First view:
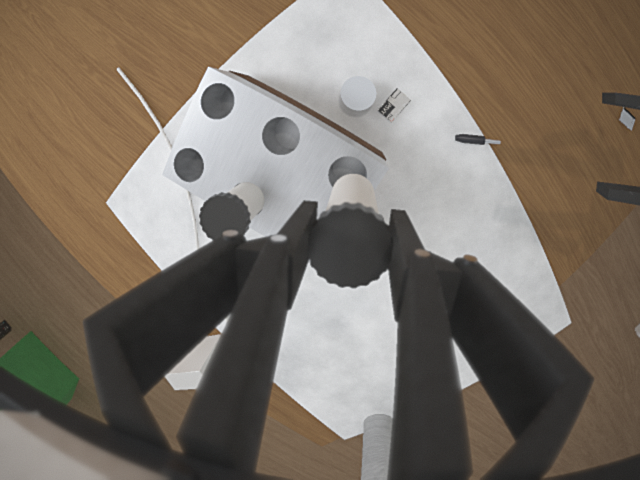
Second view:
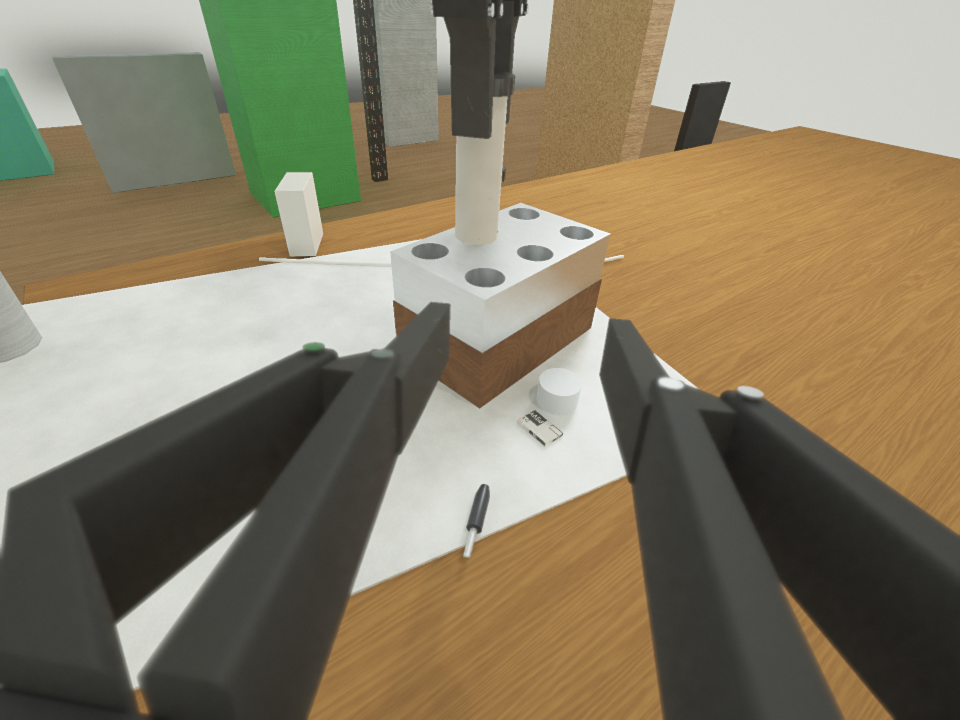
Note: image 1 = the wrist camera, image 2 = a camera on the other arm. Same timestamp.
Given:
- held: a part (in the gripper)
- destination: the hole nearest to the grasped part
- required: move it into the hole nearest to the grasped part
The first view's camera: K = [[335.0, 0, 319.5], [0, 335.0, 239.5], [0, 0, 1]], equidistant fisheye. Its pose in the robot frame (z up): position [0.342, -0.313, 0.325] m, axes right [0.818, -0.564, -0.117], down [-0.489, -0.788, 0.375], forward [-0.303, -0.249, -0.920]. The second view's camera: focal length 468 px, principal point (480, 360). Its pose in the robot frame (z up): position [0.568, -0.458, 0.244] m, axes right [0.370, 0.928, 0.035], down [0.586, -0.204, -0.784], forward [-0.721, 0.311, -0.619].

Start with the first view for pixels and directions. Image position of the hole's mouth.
(347, 175)
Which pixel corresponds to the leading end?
(353, 194)
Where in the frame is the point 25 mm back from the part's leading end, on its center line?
(352, 205)
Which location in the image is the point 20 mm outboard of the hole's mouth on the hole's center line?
(346, 181)
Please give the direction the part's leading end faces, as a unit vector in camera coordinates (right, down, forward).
[0.11, -0.36, 0.93]
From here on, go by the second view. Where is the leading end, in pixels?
(476, 237)
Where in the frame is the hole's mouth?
(485, 277)
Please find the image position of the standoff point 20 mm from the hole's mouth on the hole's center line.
(486, 249)
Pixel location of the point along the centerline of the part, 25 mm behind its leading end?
(477, 197)
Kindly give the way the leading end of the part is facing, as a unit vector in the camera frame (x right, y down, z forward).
[-0.05, 0.78, 0.63]
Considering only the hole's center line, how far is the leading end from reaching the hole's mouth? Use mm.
30 mm
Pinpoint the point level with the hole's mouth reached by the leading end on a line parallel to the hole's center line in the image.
(474, 279)
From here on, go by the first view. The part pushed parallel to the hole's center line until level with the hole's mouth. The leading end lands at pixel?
(354, 184)
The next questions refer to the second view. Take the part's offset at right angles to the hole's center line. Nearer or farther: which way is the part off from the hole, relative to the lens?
Nearer
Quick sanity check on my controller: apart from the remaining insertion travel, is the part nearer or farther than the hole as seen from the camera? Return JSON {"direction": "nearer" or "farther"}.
{"direction": "nearer"}
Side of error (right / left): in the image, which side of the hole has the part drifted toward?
Left
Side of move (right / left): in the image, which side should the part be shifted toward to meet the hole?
Right
